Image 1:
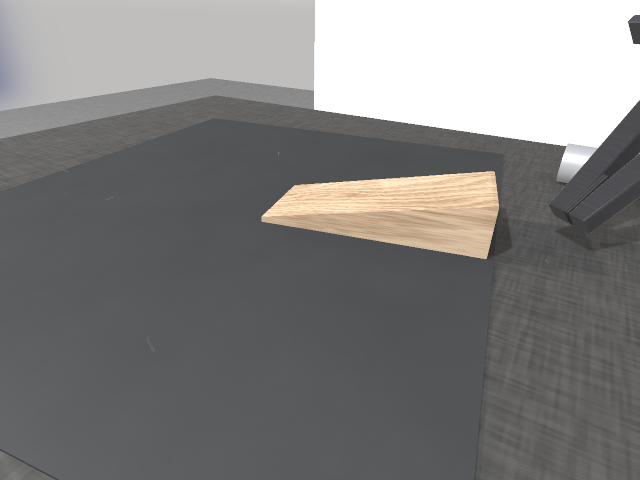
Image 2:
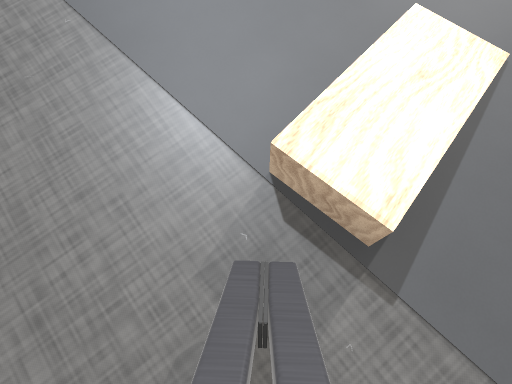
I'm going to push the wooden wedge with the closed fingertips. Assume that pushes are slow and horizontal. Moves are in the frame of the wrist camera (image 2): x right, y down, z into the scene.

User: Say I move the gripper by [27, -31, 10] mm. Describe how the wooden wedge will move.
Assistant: It slides along with almost no turn.

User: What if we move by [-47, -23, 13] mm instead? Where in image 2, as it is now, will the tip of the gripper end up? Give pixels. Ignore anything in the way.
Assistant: [138, 205]

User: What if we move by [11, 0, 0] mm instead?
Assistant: [297, 273]
